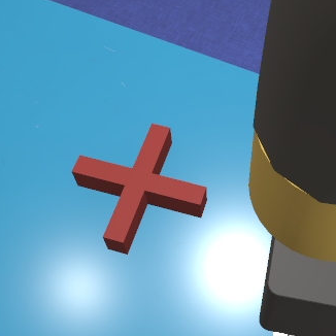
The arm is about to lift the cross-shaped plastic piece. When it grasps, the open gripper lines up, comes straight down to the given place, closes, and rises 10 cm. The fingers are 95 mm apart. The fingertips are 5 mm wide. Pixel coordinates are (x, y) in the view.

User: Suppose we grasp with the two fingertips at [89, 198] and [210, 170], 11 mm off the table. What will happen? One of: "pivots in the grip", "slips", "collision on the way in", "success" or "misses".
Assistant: success
